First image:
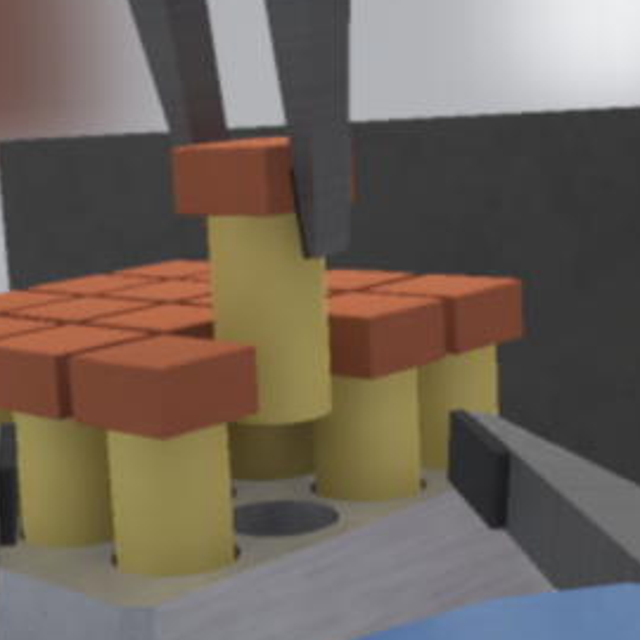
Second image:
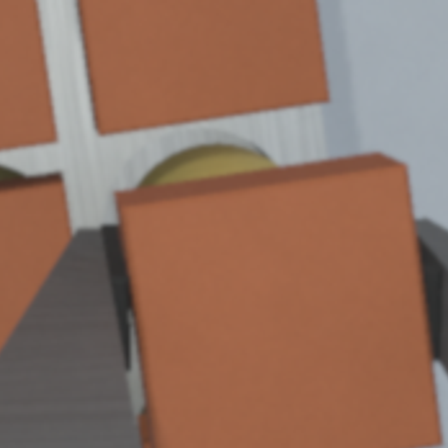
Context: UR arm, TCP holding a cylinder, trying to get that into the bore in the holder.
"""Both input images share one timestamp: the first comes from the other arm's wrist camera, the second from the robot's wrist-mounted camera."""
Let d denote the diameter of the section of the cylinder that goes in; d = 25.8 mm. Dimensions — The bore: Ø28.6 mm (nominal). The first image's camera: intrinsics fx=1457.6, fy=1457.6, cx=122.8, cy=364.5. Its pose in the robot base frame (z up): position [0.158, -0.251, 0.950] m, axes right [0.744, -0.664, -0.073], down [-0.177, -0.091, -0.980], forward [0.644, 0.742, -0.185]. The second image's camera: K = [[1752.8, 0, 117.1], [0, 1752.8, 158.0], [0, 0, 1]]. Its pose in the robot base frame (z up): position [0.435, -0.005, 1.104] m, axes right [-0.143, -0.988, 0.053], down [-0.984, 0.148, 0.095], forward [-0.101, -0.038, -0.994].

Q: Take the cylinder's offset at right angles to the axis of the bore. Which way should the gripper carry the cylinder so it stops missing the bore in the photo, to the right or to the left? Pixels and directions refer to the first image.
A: It should carry it to the left.
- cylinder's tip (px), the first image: [275, 411]
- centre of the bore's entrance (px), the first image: [277, 517]
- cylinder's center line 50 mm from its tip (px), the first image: [263, 194]
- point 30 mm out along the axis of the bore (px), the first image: [270, 392]
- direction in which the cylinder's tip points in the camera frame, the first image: [0.07, 0.98, 0.19]
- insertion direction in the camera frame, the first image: [0.07, 0.98, 0.19]
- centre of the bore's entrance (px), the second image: [199, 224]
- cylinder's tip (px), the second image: [215, 239]
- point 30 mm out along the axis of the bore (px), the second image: [222, 255]
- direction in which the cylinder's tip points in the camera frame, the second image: [-0.05, -0.09, 0.99]
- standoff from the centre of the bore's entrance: 25.3 mm
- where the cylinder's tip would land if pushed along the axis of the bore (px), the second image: [197, 215]
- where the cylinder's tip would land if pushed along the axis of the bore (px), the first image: [281, 516]
